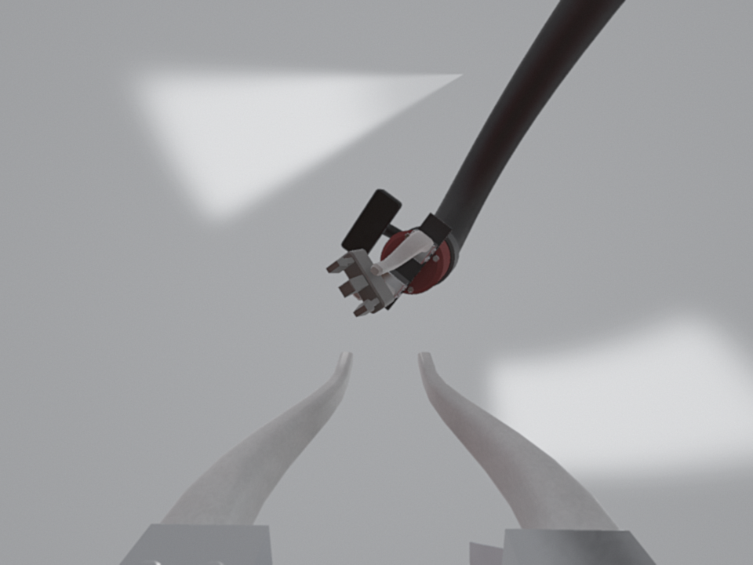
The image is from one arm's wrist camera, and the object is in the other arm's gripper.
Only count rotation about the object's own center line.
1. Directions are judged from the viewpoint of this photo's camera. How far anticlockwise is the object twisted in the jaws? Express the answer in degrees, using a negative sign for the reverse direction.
-19
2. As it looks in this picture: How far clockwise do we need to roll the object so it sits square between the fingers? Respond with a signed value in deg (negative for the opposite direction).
-19
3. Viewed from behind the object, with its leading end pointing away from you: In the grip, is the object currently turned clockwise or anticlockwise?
anticlockwise
